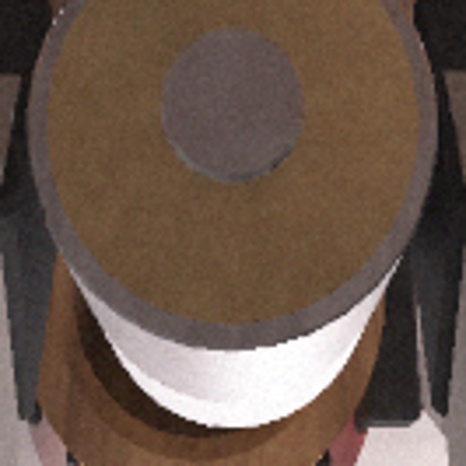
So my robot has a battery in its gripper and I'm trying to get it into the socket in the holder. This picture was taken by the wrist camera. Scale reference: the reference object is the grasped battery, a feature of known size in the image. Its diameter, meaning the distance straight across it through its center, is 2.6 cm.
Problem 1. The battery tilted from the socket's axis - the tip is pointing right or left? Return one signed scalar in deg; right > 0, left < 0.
1
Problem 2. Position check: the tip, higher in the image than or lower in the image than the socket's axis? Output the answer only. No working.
Lower
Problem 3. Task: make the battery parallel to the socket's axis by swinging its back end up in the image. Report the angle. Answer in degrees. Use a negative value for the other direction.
1
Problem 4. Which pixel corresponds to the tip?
(234, 257)
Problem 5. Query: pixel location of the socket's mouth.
(201, 276)
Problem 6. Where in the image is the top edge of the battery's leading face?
(234, 109)
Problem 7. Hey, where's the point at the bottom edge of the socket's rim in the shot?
(198, 435)
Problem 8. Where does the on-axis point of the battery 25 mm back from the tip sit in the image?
(233, 196)
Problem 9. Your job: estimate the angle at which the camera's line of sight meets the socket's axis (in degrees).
10
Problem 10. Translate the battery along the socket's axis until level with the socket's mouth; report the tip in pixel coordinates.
(230, 292)
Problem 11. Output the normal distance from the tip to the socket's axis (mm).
3
